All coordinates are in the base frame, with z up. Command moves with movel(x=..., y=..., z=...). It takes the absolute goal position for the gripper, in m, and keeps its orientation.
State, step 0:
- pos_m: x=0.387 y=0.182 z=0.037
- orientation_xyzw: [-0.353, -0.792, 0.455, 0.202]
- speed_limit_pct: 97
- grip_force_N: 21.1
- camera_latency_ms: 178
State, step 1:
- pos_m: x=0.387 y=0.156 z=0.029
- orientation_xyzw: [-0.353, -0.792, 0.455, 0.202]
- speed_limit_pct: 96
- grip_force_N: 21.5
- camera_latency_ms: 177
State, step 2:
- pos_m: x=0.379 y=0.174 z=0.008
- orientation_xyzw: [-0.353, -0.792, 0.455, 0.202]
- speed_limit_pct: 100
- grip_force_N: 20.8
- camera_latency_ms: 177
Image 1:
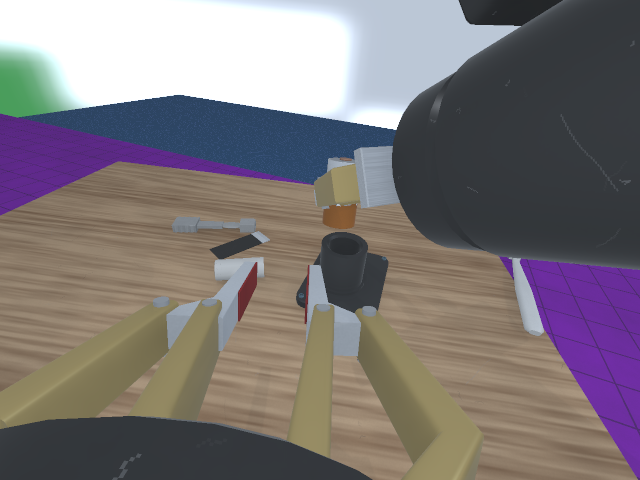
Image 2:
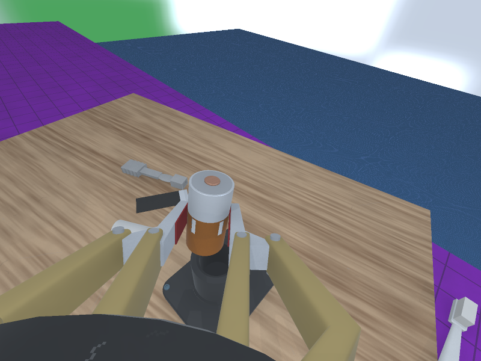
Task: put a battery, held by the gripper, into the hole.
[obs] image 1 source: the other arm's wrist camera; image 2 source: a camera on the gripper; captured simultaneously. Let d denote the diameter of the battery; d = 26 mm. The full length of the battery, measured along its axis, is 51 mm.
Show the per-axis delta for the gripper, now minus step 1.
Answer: x=-0.008 y=0.018 z=-0.021
